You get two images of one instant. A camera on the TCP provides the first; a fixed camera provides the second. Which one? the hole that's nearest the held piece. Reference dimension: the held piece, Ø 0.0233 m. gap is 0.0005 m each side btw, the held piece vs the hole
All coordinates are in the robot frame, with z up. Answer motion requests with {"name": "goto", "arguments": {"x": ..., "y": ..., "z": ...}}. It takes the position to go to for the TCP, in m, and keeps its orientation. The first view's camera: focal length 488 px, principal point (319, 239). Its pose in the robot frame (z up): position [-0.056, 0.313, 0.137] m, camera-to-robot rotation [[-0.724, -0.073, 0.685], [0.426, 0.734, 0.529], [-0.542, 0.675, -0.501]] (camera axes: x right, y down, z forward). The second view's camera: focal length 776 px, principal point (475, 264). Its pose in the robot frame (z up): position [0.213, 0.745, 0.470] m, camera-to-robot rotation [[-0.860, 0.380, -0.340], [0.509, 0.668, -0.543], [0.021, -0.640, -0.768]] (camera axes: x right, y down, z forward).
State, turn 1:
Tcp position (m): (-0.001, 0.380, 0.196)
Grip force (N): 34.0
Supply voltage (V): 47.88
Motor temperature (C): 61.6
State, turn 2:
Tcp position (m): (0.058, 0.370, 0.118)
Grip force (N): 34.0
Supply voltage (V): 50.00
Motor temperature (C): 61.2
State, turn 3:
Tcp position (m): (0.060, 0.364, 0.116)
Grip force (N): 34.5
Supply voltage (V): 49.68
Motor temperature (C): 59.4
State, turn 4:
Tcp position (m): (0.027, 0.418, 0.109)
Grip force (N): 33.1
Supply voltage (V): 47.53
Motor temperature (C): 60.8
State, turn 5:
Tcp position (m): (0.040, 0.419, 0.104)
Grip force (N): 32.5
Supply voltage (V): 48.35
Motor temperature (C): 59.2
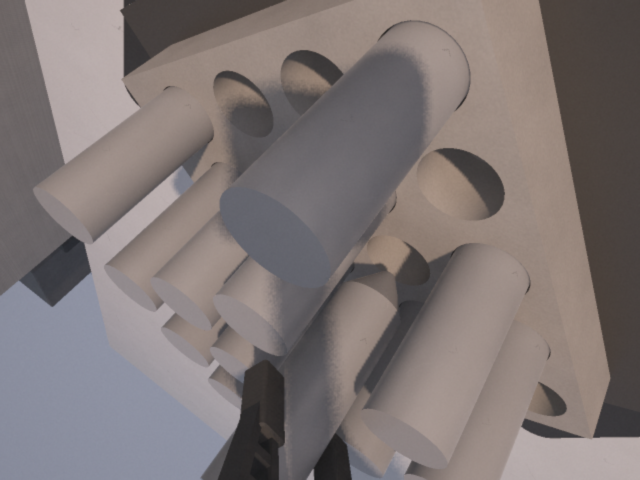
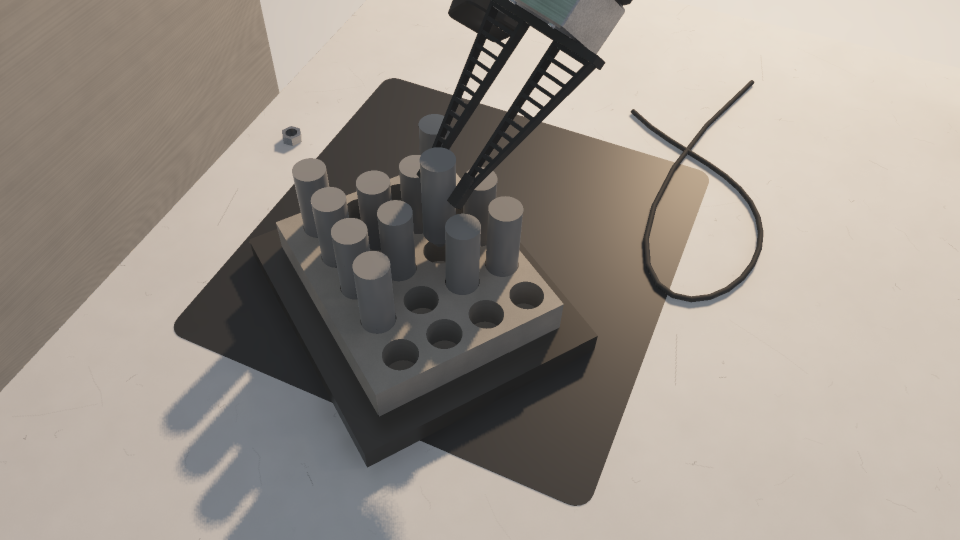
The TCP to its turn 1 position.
{"name": "goto", "arguments": {"x": -0.001, "y": 0.380, "z": 0.196}}
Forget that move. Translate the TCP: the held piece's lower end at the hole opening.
{"name": "goto", "arguments": {"x": 0.040, "y": 0.419, "z": 0.097}}
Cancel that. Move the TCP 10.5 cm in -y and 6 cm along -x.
{"name": "goto", "arguments": {"x": -0.020, "y": 0.314, "z": 0.104}}
